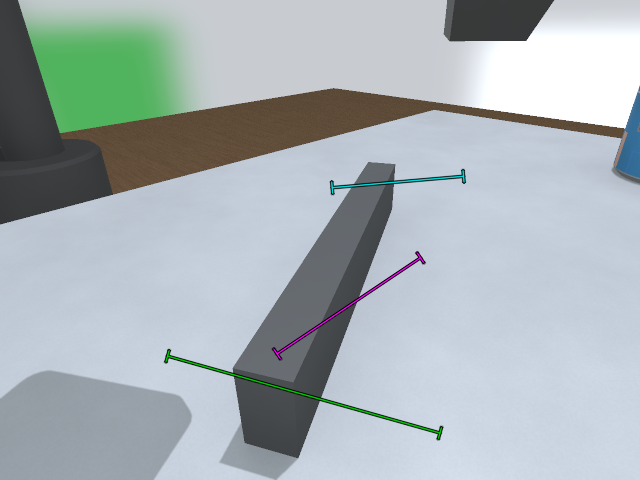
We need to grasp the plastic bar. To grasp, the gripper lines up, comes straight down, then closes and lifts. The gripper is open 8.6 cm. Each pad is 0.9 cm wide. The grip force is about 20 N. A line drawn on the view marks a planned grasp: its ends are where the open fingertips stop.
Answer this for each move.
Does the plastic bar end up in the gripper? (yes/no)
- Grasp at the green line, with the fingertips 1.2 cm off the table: yes
